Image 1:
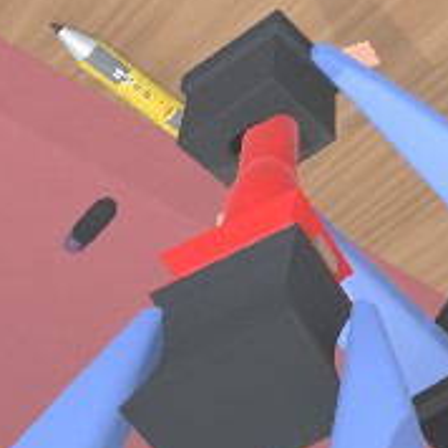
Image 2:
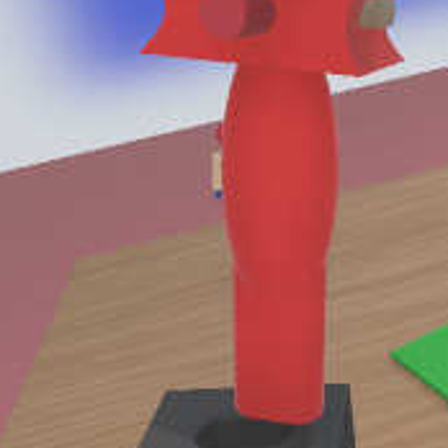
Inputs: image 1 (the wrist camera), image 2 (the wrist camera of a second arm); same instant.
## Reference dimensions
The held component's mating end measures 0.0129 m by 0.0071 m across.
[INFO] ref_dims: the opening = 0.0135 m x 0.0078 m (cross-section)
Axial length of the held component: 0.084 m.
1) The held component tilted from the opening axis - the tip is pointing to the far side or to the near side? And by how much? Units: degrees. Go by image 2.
Near side, 5 deg
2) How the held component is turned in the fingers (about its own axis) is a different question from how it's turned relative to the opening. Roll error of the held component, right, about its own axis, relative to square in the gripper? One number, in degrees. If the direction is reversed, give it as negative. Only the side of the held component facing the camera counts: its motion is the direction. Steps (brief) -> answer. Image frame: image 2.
Across its tip, its midline runs from x=239, y=403 to x=319, y=415
Square in the fingers, that would run from x=249, y=396 to x=310, y=423
So it's rolled about 23° right
So: 23
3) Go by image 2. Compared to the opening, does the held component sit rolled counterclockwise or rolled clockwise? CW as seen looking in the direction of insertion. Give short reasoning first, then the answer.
Across its tip, its midline runs from x=239, y=403 to x=319, y=415
Matched to the opening, that would run from x=236, y=407 to x=321, y=411
So it's rolled about 12° clockwise
So: Clockwise
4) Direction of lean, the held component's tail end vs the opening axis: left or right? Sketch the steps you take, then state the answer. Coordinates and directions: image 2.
Tip at x=279, y=409
50 mm back along its center line: x=281, y=54
If it were straight, that would be at x=225, y=61
The difference has a component of 58.7 px right
At about 8.45 px/mm, that's 58.7 / 8.45 = 6.9 mm
Its tail end leans asin(6.9 / 50) = 8° that way, so its tip points left
So: Right
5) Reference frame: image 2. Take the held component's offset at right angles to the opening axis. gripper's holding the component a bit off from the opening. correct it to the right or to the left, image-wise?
to the left
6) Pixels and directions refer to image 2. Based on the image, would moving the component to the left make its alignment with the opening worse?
No
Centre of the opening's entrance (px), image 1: x=257, y=143
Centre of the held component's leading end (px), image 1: x=271, y=133
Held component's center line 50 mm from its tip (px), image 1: x=259, y=265
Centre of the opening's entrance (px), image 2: x=242, y=429
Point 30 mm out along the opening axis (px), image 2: x=208, y=239
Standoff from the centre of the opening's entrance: 2.2 mm
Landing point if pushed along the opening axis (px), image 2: x=281, y=422
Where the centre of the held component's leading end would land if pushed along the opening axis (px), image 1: x=271, y=127
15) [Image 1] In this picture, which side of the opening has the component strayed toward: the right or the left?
It has strayed toward the right.
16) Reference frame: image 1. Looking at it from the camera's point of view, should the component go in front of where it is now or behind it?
behind
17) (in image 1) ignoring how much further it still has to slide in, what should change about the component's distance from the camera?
make it farther
